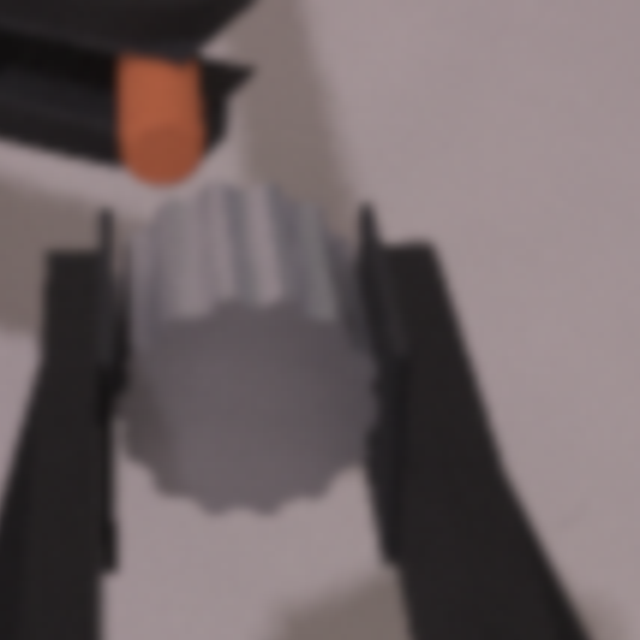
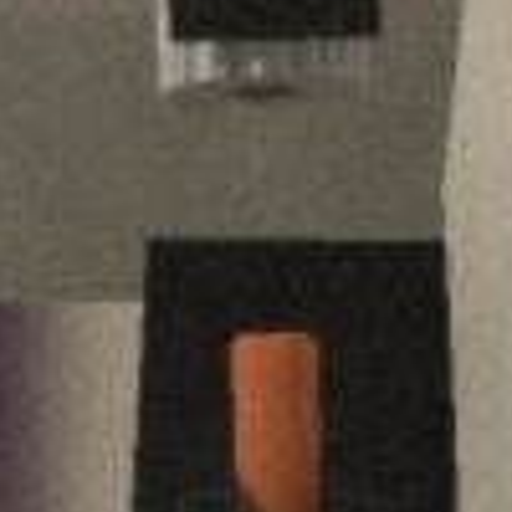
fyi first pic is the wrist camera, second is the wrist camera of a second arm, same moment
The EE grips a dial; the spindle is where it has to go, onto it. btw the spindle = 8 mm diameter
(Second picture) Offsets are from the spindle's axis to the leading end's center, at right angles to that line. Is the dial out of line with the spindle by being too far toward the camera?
No
